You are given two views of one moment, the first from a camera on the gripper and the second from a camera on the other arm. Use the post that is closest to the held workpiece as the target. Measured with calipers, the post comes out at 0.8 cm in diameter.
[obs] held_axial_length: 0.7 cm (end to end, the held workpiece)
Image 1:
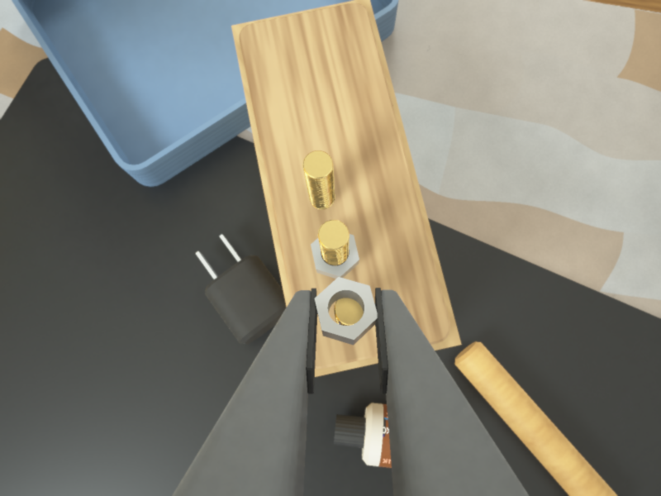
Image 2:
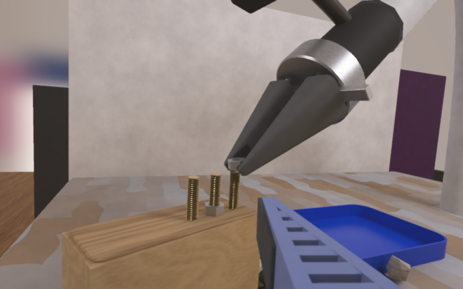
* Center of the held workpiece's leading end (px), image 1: (345, 314)
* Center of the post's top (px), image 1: (350, 309)
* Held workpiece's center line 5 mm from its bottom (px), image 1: (346, 309)
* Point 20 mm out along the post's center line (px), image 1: (351, 299)
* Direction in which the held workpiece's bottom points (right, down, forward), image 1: [0.02, 0.36, 0.93]
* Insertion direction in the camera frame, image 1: [0.02, 0.21, 0.98]
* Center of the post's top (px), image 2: (235, 171)
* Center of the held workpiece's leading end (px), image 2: (237, 168)
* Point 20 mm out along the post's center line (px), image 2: (236, 144)
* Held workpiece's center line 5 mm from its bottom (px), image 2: (237, 161)
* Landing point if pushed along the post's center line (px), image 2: (237, 171)
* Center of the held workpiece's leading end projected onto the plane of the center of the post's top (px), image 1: (345, 315)

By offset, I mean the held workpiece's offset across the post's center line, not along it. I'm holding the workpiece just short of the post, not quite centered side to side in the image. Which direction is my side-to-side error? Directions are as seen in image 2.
Rightward.

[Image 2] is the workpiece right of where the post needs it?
yes

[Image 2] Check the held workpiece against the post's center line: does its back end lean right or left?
Left
